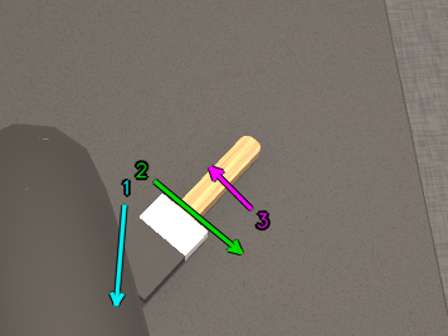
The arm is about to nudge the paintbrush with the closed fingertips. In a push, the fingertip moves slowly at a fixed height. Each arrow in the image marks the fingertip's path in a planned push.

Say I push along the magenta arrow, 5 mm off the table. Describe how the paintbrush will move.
It slides, and turns counterclockwise by about 20° (seen from above).
